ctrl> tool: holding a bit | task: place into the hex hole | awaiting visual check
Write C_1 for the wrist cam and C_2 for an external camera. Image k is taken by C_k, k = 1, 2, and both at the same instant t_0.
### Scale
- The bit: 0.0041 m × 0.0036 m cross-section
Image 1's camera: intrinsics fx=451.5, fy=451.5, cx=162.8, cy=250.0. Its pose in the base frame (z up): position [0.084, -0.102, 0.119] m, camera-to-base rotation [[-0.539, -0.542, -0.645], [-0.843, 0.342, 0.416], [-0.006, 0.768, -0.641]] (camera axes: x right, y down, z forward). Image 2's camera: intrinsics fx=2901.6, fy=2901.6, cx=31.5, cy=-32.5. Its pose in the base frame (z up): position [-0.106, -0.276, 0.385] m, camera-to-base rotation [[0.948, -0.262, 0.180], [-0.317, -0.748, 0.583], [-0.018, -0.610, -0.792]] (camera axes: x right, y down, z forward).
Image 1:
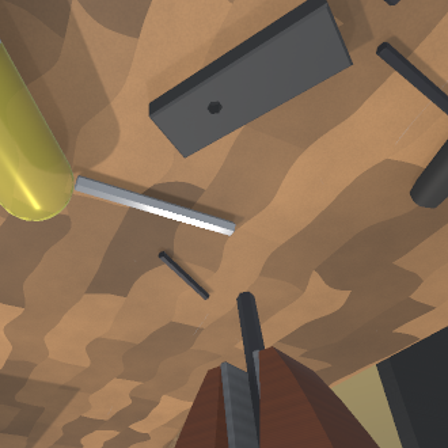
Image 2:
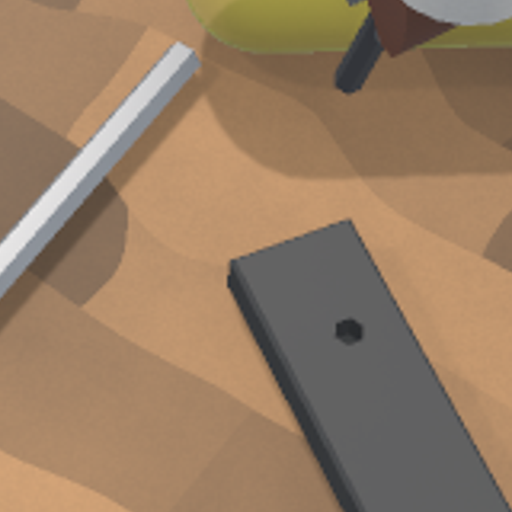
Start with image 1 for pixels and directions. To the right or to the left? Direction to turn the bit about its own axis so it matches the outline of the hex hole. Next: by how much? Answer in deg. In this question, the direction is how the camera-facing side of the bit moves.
Can't tell exactly from this view: probably between 6° left and 22° right. I'd look again from closer, or from another side.

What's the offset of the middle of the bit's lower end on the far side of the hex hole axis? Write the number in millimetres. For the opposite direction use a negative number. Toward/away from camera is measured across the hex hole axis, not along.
5

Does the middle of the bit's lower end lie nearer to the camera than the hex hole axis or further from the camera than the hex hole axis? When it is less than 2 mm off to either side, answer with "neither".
Further

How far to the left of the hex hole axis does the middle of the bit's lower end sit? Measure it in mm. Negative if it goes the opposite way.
-2

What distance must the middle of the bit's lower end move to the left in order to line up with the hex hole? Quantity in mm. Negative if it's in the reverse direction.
2

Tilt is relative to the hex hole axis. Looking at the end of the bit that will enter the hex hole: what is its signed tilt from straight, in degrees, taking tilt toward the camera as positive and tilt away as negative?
-14°

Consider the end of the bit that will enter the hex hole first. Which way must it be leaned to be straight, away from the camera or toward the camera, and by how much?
Toward the camera, 14°
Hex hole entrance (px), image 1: [214, 107]
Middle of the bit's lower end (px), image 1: [245, 297]
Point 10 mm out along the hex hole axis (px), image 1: [217, 126]
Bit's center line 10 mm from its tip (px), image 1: [250, 329]
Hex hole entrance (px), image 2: [349, 331]
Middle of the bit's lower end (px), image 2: [346, 83]
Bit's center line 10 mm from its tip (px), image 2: [369, 43]
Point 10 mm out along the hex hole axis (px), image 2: [354, 298]
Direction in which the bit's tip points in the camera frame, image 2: [-0.22, 0.57, 0.79]
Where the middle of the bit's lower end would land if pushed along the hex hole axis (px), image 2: [316, 340]
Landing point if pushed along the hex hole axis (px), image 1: [221, 120]

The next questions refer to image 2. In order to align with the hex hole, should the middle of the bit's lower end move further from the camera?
Yes

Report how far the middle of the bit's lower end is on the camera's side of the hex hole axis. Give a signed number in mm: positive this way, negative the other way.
2
